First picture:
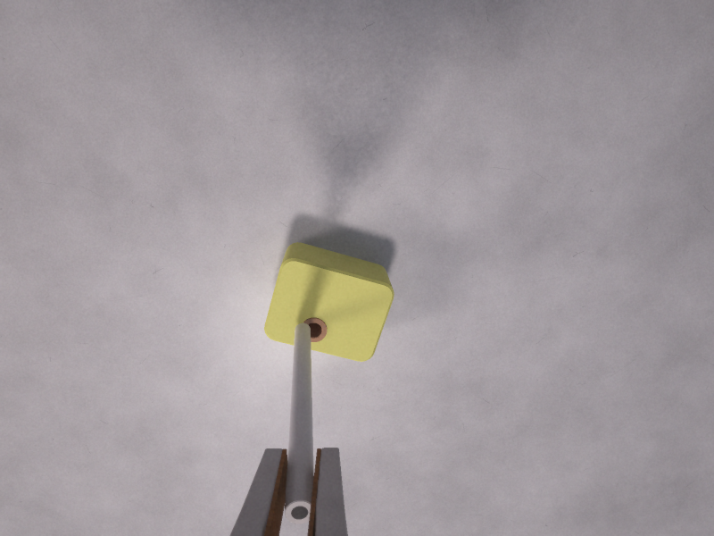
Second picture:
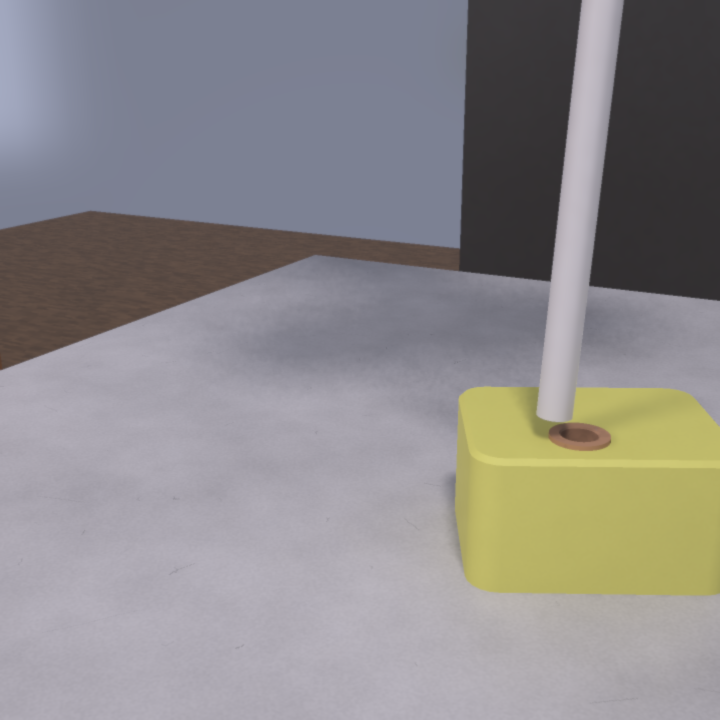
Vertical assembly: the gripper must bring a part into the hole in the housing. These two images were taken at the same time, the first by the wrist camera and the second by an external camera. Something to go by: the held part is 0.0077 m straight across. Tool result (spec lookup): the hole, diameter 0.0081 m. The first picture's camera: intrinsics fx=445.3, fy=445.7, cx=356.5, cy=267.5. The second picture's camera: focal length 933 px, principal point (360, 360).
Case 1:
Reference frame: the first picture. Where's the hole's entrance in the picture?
(313, 330)
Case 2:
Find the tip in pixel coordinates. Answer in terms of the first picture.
(302, 330)
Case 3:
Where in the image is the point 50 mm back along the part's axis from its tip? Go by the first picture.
(301, 385)
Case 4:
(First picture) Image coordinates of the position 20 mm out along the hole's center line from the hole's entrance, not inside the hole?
(312, 349)
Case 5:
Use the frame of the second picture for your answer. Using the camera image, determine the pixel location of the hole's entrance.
(579, 434)
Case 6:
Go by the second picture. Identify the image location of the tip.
(554, 415)
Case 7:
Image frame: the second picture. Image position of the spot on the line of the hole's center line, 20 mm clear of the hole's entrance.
(586, 346)
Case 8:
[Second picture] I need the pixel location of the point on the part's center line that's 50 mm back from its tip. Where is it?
(581, 181)
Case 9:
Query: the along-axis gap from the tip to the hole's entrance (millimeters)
4.0 mm
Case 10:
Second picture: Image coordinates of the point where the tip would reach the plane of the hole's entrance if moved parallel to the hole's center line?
(553, 432)
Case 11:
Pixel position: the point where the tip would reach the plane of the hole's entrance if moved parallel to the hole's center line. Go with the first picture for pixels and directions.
(303, 326)
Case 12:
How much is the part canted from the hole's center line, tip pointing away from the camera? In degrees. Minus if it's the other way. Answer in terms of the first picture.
1
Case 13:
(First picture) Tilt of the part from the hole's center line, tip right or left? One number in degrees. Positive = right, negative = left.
-3
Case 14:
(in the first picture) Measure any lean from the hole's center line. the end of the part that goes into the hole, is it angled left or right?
left
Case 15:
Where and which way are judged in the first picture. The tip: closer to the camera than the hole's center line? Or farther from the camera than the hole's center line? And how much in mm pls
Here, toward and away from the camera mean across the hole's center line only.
closer, 1.5 mm
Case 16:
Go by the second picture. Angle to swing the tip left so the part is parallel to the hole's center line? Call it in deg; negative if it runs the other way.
-2
